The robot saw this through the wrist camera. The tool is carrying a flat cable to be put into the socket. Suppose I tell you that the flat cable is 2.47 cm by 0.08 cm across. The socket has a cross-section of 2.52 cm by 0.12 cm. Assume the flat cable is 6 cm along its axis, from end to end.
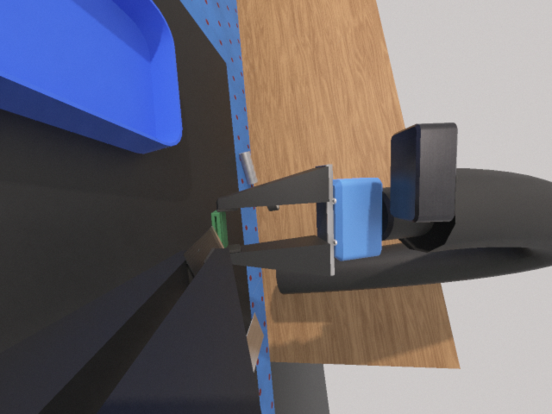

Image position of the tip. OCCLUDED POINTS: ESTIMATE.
[220, 241]
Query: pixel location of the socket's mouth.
[216, 233]
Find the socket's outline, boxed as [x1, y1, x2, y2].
[214, 216, 219, 250]
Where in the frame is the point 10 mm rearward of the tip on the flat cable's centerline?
[217, 245]
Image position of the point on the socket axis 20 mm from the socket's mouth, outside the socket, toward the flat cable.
[209, 241]
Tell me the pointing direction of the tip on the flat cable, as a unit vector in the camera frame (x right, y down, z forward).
[-0.06, -0.13, 0.99]
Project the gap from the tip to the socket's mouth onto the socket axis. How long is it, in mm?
5 mm
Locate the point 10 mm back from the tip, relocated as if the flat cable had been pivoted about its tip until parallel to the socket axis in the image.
[217, 245]
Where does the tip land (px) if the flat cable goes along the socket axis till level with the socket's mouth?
[221, 239]
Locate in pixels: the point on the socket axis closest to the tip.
[215, 235]
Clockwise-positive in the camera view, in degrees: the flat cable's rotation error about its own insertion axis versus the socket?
-22°
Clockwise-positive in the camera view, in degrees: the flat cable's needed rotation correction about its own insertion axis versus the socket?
22°
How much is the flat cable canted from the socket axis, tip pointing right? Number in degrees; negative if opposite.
-2
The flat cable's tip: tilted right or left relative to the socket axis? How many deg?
left, 2°
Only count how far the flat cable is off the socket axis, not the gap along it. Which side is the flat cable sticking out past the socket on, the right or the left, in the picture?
right
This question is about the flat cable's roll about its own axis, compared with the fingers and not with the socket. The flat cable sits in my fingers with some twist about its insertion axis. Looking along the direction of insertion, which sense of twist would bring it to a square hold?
Clockwise
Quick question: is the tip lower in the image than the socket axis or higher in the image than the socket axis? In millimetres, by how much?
lower, 4 mm
